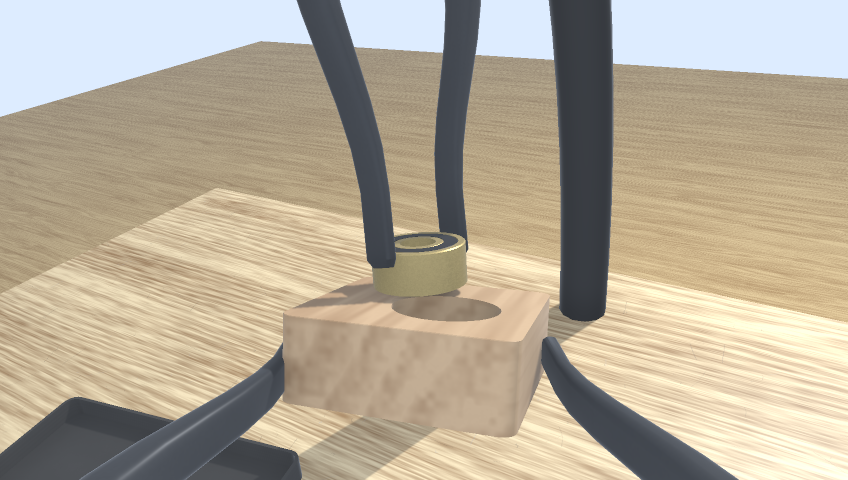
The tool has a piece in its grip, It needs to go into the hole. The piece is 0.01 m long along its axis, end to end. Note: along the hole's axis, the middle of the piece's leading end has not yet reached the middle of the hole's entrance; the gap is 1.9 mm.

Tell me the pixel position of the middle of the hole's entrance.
(446, 307)
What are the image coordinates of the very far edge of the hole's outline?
(445, 296)
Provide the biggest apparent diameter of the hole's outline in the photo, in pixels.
110
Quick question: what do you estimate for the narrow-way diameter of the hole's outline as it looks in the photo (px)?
25
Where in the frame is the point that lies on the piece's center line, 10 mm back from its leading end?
(417, 243)
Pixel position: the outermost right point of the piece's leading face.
(467, 279)
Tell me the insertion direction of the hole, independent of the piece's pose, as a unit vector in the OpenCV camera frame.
[-0.04, 0.99, 0.14]
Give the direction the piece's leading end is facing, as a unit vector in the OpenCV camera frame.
[0.06, 0.97, 0.24]
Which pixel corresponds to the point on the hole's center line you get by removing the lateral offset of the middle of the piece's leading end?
(446, 299)
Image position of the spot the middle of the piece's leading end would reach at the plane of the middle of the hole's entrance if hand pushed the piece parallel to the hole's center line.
(420, 289)
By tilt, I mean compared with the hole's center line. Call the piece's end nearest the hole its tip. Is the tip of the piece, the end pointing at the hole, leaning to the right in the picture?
Yes
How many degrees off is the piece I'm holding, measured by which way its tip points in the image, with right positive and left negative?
6°
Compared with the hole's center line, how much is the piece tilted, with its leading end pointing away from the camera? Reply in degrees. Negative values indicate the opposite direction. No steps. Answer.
6
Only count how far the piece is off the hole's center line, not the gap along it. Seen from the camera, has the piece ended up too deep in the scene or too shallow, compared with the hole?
Too deep
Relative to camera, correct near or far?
Near
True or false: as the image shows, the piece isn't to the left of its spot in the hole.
False
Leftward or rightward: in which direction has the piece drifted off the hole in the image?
Leftward
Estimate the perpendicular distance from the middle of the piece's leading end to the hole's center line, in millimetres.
20.7
